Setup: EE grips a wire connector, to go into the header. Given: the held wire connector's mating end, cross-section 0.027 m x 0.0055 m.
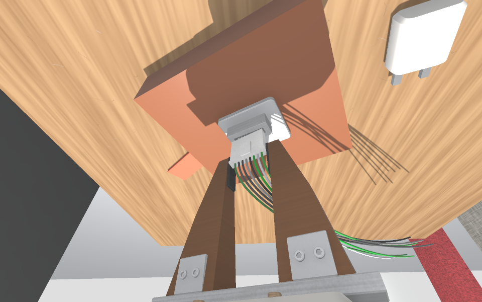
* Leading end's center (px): (248, 137)
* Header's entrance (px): (249, 135)
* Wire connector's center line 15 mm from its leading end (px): (248, 148)
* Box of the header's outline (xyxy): [233, 127, 265, 143]
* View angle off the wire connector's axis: 32°
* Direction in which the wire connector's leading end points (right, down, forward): [0.02, -0.58, 0.81]
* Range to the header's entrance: 18.2 cm
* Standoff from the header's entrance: 9.2 mm
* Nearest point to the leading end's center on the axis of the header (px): (249, 143)
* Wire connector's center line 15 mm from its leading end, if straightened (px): (248, 151)
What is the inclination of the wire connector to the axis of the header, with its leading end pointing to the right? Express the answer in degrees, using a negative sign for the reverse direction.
1
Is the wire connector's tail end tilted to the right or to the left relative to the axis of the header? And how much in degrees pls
1° left
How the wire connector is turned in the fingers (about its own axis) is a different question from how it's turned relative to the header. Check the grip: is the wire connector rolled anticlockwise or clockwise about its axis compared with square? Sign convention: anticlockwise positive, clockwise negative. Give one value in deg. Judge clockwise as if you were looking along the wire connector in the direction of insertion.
0
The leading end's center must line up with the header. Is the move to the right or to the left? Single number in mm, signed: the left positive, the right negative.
-1.2
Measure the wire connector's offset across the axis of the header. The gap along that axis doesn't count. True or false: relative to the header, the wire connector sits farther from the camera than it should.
False
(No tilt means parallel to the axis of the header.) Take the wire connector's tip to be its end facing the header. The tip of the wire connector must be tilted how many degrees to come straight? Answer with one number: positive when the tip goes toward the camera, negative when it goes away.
+12°
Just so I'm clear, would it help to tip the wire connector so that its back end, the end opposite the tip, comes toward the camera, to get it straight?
No
